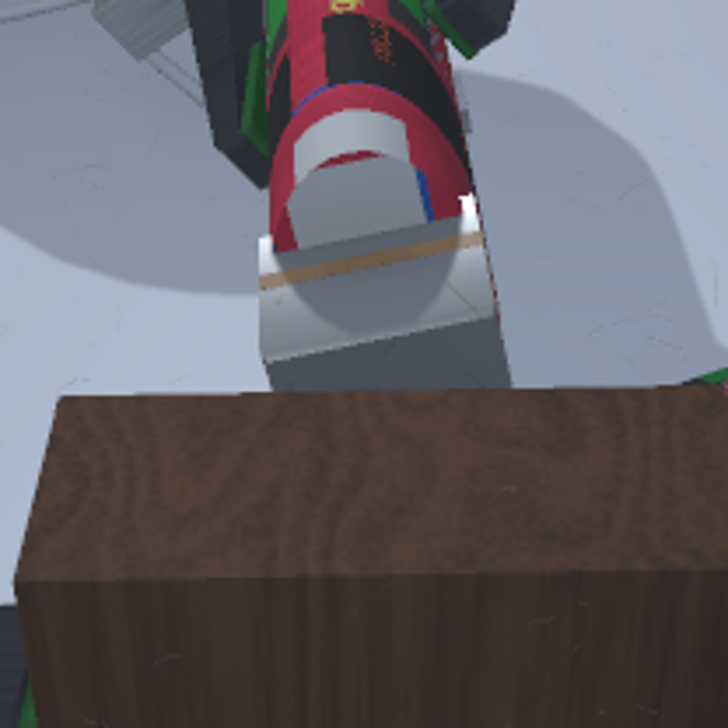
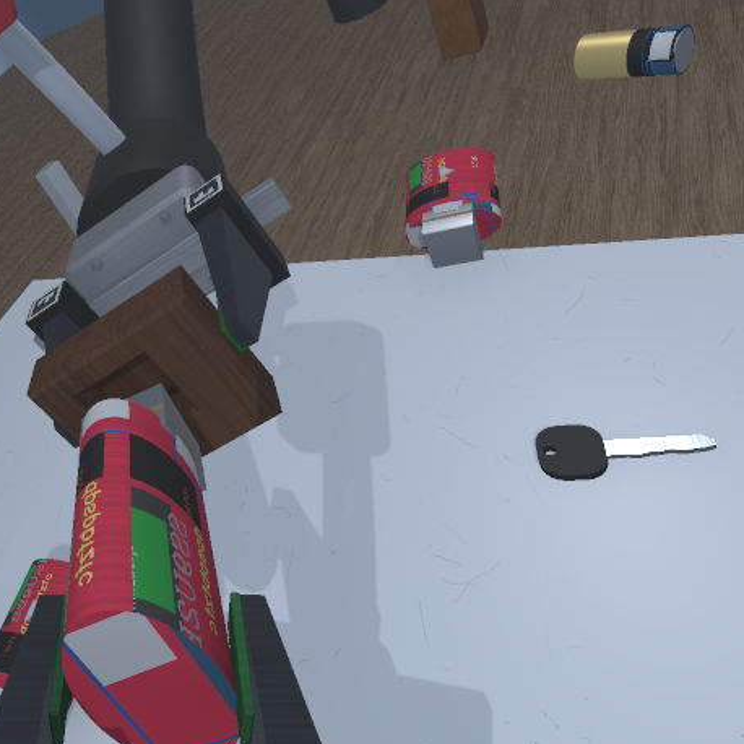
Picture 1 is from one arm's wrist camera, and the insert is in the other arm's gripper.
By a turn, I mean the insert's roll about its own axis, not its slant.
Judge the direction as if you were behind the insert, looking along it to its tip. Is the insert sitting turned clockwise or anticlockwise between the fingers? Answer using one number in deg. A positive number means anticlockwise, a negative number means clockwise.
+27
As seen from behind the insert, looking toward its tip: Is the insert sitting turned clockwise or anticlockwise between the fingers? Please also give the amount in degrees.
27° anticlockwise
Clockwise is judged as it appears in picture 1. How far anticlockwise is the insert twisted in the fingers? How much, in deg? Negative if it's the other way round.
-27
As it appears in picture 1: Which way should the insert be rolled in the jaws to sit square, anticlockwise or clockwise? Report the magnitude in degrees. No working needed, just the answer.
27° anticlockwise
